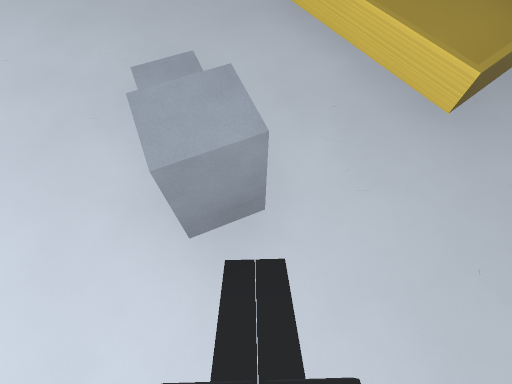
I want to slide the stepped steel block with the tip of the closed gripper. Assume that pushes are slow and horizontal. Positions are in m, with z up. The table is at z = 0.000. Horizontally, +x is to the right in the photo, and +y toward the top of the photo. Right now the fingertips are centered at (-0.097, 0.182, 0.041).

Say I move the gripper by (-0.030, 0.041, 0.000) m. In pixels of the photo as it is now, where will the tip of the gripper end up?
(185, 175)

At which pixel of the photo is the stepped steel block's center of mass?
(197, 141)

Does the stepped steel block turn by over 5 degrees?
Yes

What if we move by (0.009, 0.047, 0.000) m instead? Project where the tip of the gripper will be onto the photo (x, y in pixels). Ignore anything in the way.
(275, 164)

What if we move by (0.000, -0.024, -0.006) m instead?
(255, 347)
